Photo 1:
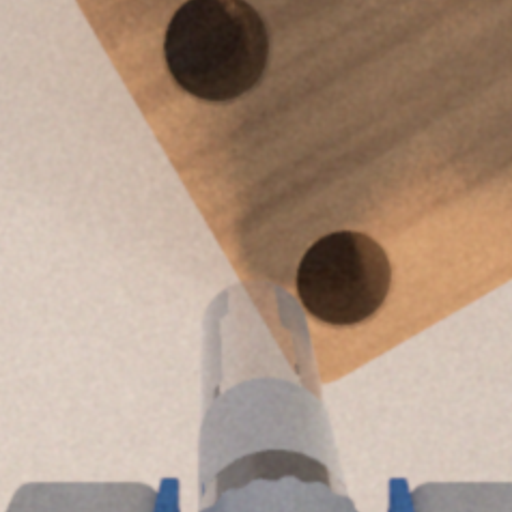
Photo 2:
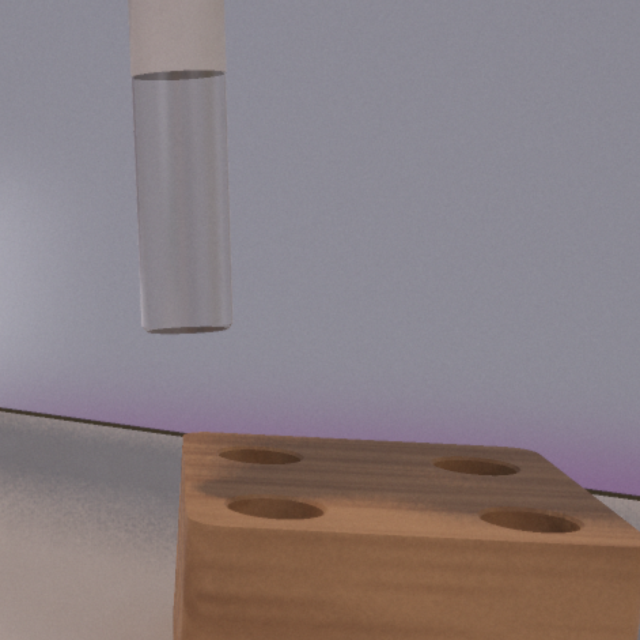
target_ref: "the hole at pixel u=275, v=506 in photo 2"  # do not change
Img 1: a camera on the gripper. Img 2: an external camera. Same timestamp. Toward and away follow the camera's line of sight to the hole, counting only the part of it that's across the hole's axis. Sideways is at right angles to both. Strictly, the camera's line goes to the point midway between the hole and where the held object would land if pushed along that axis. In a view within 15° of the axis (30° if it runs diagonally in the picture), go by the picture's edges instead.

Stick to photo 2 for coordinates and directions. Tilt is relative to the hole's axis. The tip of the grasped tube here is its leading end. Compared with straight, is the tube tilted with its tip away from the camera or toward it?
It's tilted with its tip toward the camera.
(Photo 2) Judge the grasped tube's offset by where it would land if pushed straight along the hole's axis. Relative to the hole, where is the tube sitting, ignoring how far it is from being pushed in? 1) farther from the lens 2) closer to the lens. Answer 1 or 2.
1
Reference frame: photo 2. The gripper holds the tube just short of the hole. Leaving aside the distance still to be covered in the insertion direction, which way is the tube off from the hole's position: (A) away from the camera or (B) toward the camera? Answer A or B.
A
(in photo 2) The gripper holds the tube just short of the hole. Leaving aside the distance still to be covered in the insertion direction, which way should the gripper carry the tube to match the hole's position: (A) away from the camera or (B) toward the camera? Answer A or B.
B
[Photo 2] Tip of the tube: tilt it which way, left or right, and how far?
5° to the left
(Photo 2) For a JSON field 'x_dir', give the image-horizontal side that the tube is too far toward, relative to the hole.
left
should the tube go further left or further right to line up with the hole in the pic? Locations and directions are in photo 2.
further right
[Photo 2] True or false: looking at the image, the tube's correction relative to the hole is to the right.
True
